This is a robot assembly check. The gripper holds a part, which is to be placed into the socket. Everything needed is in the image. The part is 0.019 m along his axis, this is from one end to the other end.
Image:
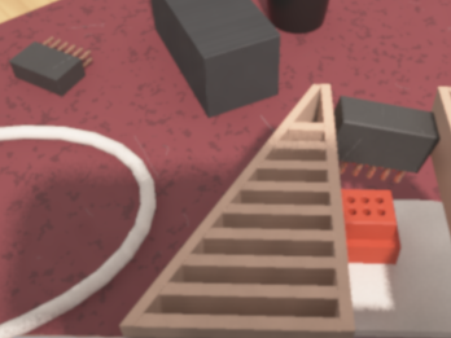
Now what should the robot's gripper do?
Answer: Swing the part's top 12° left, pivoting on its leading end. Move the part 2 mm left and 5 mm closer to the camera. Then slide it straight in.

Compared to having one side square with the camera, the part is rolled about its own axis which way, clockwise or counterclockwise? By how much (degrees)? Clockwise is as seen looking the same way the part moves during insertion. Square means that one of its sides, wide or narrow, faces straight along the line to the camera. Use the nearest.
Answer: Counterclockwise, 28°

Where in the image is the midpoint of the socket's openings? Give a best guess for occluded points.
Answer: [344, 205]

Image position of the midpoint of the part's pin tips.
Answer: [360, 168]

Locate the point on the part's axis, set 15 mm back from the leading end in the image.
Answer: [383, 128]

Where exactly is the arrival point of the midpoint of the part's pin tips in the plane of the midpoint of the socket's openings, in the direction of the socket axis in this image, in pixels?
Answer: [356, 190]

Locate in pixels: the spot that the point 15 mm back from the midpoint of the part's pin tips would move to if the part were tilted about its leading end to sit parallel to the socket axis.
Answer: [369, 125]
